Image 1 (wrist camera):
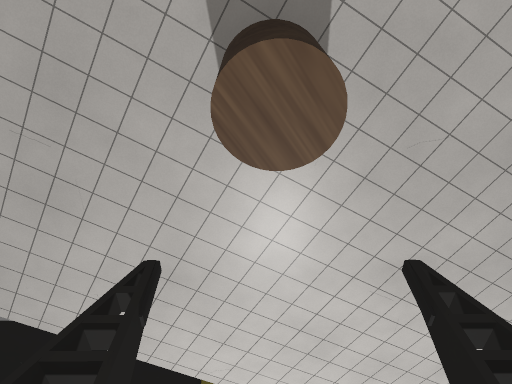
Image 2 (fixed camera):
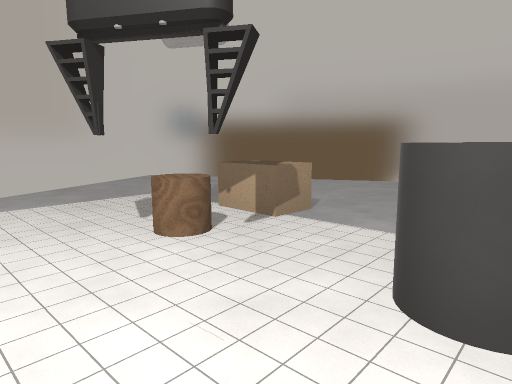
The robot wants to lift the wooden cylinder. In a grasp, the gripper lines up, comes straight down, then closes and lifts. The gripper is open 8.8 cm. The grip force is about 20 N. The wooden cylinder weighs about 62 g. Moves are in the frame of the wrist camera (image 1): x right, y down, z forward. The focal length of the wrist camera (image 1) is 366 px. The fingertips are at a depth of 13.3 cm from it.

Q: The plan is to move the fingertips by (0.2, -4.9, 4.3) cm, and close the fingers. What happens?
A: It slips out as the fingers close.

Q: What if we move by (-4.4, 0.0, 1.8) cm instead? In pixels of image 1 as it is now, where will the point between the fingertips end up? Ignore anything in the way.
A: (172, 256)

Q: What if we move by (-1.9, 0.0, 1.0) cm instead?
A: (231, 259)

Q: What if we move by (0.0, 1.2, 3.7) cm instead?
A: (276, 274)

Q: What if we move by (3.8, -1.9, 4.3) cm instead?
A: (354, 208)

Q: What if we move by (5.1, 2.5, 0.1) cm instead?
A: (420, 334)

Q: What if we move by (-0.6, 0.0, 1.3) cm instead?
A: (265, 258)

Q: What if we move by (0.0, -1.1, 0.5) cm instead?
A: (281, 233)
